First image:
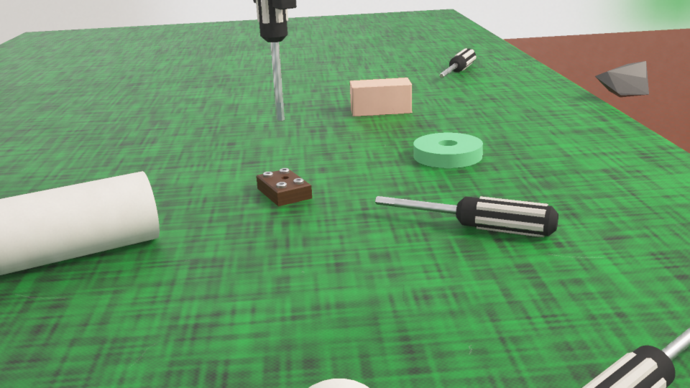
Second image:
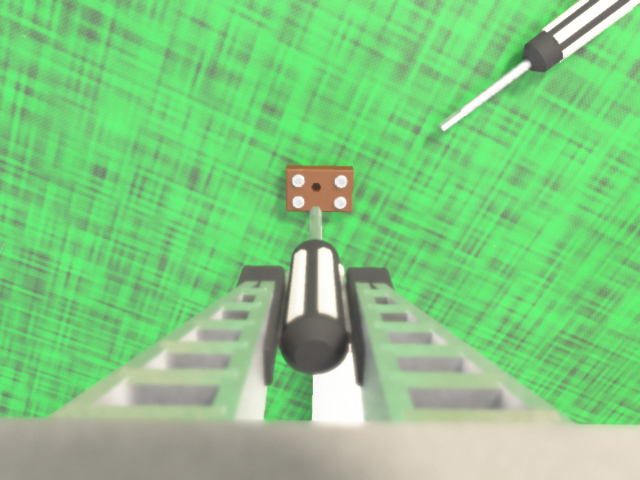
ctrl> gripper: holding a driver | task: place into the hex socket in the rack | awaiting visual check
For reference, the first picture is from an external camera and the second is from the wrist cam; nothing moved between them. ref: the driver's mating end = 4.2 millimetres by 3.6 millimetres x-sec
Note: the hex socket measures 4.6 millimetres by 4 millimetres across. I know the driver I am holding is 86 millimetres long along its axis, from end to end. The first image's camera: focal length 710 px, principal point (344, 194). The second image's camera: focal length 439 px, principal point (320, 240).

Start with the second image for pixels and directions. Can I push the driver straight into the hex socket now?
Yes. It's lined up and straight, so push it straight in.
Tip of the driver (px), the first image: (280, 120)
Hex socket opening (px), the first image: (285, 177)
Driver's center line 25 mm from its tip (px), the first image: (277, 72)
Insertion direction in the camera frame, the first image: [0.04, 0.92, 0.38]
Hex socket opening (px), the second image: (316, 187)
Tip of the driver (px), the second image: (315, 210)
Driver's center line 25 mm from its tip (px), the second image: (315, 236)
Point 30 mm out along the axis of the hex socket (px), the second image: (315, 209)
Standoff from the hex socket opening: 32.1 mm
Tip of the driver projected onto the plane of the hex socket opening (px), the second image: (316, 187)
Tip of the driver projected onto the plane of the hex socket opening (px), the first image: (285, 177)
